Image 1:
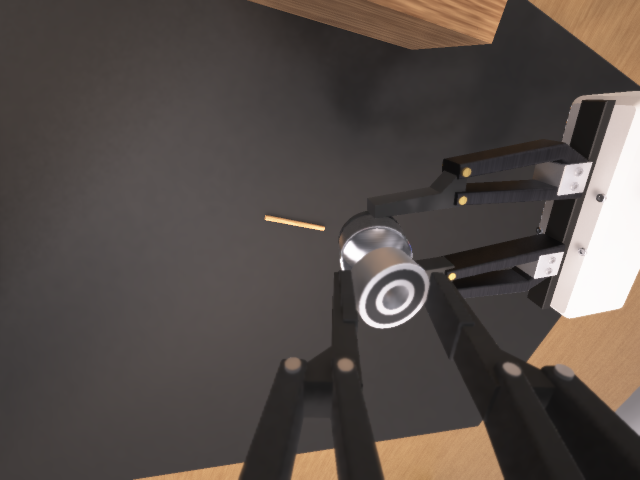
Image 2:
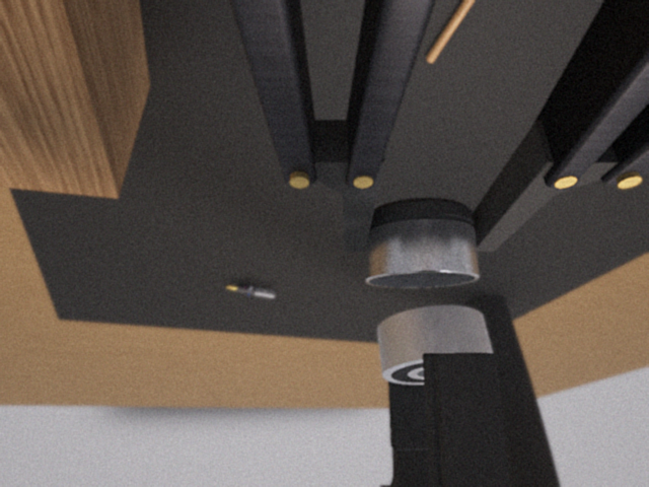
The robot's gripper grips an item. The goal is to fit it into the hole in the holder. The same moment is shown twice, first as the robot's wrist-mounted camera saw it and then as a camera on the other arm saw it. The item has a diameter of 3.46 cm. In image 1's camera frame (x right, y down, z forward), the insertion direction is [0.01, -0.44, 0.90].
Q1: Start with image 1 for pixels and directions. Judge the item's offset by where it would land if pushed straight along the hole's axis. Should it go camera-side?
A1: Yes.
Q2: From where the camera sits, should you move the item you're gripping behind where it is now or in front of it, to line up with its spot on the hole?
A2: In front
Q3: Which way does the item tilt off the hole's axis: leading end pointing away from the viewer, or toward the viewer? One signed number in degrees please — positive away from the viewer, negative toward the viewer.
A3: -7
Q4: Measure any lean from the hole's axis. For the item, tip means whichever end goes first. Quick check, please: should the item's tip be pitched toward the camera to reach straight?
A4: No
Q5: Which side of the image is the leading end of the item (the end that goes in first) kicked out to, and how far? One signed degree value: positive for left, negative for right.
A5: 17°
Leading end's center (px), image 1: (379, 278)
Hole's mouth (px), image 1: (376, 259)
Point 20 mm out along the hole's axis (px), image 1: (382, 281)
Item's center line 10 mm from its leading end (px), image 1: (389, 290)
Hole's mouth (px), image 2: (420, 281)
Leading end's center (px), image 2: (429, 325)
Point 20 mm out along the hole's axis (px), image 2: (423, 341)
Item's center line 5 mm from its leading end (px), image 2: (431, 340)
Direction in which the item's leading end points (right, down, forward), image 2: [-0.04, -0.85, 0.52]
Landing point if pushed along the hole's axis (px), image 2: (426, 281)
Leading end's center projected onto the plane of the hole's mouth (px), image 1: (375, 263)
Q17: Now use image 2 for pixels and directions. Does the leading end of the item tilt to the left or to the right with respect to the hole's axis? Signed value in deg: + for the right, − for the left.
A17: -6
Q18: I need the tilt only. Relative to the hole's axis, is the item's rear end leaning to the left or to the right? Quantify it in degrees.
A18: 6 degrees right
